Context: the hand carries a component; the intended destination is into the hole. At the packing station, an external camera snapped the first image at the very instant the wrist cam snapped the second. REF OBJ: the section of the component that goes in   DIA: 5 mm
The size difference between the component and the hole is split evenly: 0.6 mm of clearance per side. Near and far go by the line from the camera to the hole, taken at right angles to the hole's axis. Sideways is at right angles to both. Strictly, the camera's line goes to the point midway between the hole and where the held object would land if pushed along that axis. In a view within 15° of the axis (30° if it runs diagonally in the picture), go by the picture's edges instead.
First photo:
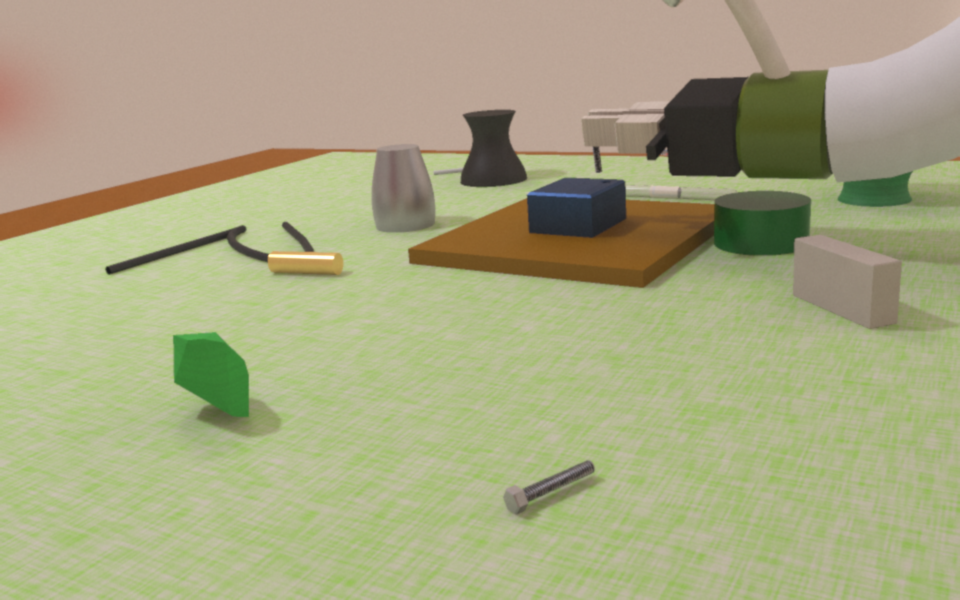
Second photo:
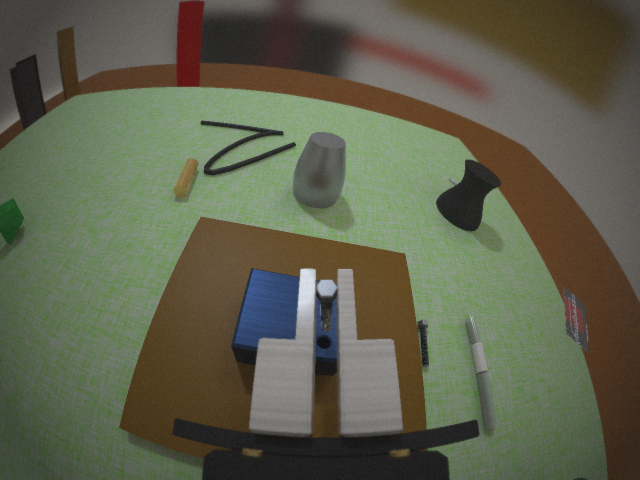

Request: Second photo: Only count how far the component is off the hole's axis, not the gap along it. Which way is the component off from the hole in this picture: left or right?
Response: left

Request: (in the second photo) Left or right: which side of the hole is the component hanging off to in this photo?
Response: left

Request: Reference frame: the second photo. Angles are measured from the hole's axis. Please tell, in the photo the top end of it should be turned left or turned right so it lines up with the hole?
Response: right

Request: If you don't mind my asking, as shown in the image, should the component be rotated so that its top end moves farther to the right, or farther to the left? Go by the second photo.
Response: Its top end should move 11° farther to the right.

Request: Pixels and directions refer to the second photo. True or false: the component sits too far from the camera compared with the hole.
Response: True

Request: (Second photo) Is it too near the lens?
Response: No

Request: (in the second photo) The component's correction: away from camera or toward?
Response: Toward the camera.
